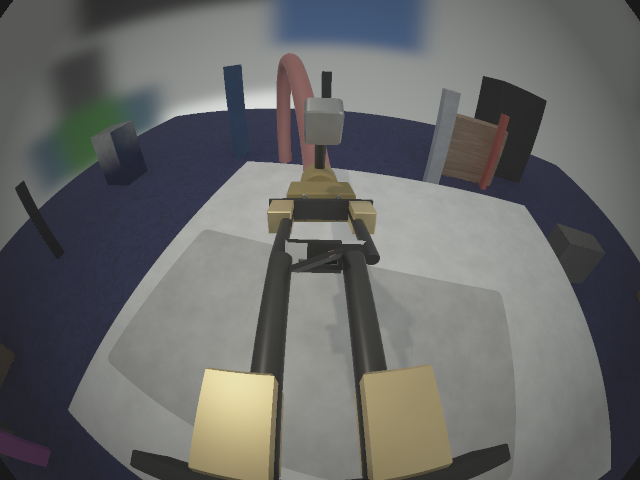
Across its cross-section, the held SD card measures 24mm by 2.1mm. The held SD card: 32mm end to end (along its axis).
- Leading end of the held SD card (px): x=318, y=263
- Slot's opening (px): x=318, y=262
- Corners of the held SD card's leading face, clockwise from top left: x=296, y=269, x=338, y=254, x=340, y=257, x=297, y=272
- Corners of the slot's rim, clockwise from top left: x=299, y=259, x=338, y=260, x=338, y=264, x=299, y=264
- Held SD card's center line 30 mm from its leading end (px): x=316, y=259
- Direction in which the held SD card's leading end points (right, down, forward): [0.02, 0.17, 0.99]
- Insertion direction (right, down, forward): [0.00, 0.06, 1.00]
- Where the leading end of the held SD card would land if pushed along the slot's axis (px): x=318, y=262

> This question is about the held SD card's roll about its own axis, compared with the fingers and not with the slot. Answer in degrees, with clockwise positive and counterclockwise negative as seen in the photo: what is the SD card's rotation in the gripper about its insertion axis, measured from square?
-19°

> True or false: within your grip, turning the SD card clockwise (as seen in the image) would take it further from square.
False

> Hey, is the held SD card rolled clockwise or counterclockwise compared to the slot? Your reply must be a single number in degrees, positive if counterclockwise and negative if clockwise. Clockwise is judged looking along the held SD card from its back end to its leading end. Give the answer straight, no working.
21

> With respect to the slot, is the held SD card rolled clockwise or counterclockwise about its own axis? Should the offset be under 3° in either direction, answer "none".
Counterclockwise

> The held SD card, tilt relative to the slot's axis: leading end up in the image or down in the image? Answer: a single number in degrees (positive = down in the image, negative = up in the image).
6
